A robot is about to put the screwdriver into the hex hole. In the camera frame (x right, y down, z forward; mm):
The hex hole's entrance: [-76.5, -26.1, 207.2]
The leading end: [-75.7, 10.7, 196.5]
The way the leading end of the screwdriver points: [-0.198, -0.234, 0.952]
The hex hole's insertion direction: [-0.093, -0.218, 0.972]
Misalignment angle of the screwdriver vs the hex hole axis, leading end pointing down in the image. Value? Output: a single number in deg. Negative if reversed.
-1

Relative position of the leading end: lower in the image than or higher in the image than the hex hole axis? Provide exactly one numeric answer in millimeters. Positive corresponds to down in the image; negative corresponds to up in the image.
33.5

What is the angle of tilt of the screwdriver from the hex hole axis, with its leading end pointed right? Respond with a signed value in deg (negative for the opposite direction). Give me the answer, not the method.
-6
